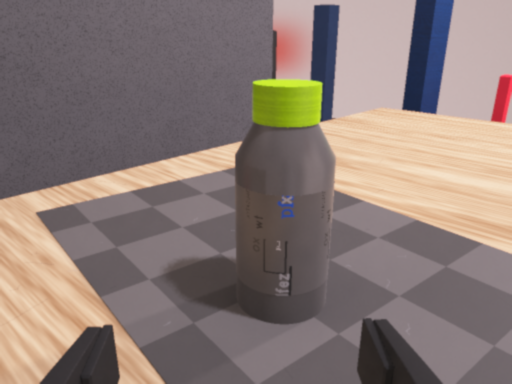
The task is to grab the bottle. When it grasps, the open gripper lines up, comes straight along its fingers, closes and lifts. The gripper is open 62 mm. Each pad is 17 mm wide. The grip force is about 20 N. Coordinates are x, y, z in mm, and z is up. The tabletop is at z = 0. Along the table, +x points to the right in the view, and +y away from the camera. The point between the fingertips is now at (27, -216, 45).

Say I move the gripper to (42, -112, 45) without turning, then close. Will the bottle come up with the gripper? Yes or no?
Yes

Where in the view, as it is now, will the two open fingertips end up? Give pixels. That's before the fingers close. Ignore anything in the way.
(215, 198) and (341, 196)

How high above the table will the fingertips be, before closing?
45 mm

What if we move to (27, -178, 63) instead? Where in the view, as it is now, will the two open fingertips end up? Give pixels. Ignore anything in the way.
(147, 220) and (337, 217)
